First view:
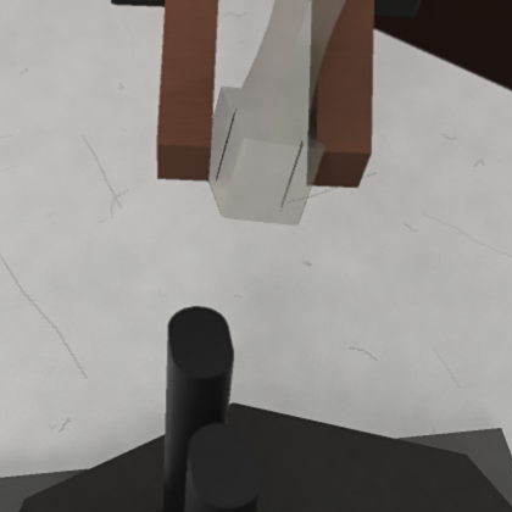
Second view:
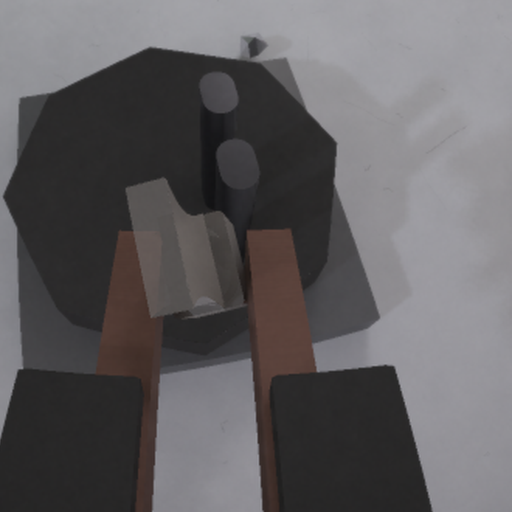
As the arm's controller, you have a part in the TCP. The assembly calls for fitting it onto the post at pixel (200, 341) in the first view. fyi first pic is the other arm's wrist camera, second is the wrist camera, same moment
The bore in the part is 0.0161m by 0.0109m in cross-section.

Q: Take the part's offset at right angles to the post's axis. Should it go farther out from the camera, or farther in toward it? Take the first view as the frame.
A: Farther in toward the camera, 31 mm.
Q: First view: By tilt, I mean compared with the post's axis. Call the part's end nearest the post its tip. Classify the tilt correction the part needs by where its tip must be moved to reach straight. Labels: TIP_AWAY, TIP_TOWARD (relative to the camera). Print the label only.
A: TIP_AWAY
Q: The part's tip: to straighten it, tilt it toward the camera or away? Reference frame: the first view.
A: Away, by 15°.
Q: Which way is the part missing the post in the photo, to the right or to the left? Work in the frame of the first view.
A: It's missing it to the right.
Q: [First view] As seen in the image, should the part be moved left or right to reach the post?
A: Left
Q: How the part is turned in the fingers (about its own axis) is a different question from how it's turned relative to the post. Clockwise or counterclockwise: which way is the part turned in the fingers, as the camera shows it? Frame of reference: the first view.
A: counterclockwise
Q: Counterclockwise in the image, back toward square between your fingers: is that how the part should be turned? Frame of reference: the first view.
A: No
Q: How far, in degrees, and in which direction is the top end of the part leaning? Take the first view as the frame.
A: 10° to the right
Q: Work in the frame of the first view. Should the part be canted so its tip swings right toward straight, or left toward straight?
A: Right
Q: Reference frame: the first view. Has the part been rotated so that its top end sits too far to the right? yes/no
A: yes
